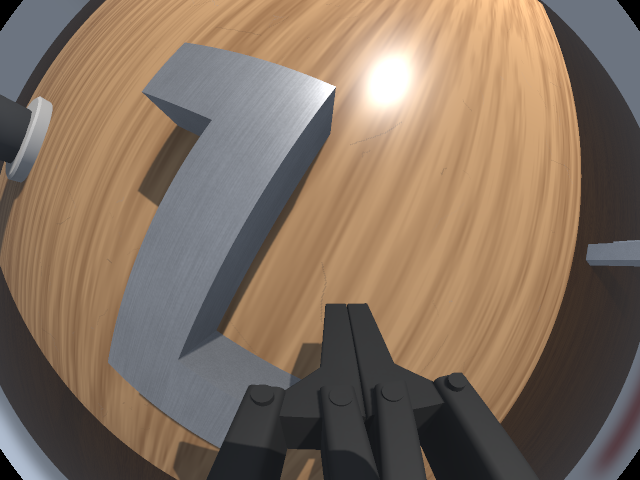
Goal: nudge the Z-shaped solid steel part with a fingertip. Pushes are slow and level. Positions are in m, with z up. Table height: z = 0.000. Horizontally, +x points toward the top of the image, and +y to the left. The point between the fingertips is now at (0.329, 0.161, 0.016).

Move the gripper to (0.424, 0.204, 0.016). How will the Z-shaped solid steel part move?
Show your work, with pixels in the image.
The push goes from (344, 325) to (236, 86).
In the image, it goes mostly up.
The center of mass is at (207, 242).
The push's line passes right of the center of mass.
Pushing up, right of the center of mass, turns it counterclockwise.
Answer: It slides, and turns counterclockwise by about 30° (seen from above).
